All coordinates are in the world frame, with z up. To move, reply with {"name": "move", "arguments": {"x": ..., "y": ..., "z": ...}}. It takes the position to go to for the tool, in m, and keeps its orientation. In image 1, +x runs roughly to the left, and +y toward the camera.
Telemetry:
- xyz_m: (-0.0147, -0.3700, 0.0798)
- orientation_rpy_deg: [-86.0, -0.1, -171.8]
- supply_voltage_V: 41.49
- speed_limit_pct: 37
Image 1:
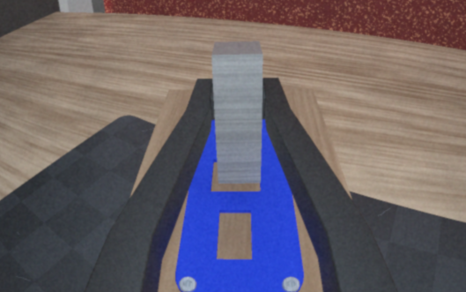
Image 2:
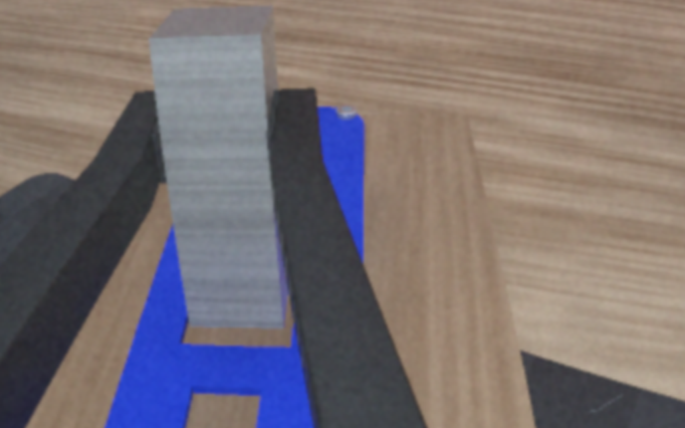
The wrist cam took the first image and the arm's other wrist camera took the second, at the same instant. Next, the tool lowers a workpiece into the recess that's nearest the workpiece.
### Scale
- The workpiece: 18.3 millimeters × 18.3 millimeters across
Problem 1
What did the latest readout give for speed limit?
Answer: 37%
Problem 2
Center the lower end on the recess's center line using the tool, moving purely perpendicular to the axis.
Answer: {"name": "move", "arguments": {"x": -0.0123, "y": -0.3753, "z": 0.0798}}
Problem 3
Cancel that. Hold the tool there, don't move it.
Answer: {"name": "move", "arguments": {"x": -0.0147, "y": -0.3700, "z": 0.0798}}
